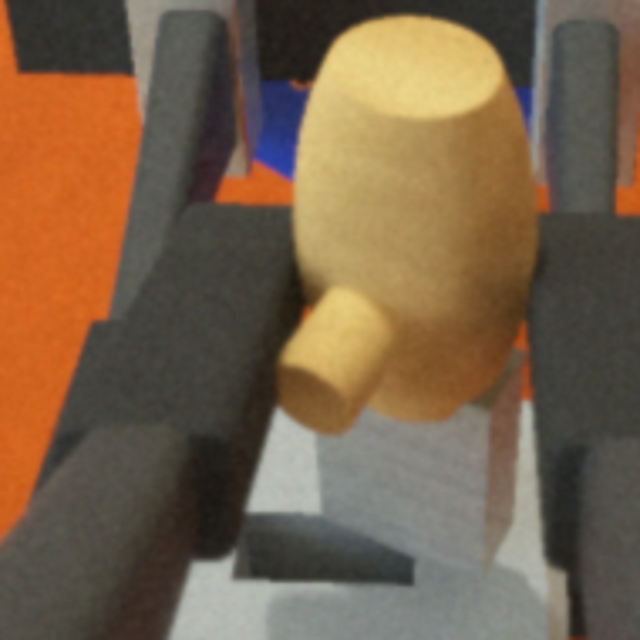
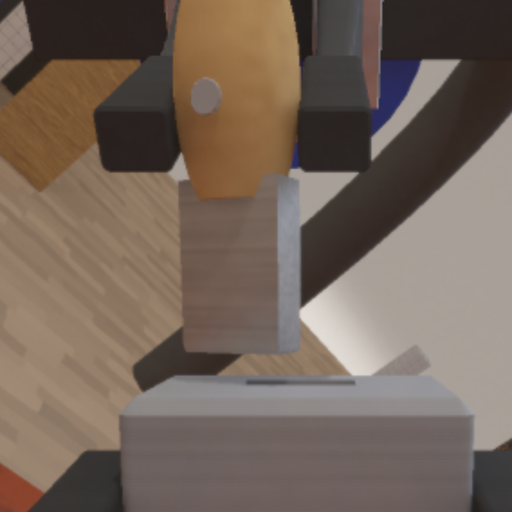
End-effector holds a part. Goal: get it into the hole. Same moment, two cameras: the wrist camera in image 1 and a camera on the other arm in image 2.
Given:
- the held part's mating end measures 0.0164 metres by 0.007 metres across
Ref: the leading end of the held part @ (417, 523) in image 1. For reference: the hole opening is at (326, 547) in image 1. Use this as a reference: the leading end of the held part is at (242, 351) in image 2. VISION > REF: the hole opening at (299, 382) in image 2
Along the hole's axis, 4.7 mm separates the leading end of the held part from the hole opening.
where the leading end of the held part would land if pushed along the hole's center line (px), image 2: (242, 382)
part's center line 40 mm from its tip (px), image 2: (236, 71)
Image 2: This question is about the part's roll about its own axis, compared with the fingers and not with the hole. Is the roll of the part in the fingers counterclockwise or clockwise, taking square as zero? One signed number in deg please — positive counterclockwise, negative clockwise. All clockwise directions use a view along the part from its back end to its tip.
-24
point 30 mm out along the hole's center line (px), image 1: (309, 339)
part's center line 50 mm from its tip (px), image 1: (415, 110)
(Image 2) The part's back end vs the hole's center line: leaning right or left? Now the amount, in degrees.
0°
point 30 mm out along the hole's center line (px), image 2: (298, 178)
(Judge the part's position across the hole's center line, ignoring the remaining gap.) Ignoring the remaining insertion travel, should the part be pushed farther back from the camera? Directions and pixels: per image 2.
No.
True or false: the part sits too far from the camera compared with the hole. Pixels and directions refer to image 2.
True
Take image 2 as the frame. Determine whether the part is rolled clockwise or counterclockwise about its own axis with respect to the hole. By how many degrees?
clockwise, 24°
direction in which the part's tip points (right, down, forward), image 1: [-0.02, 0.74, 0.67]
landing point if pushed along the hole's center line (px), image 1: (417, 551)
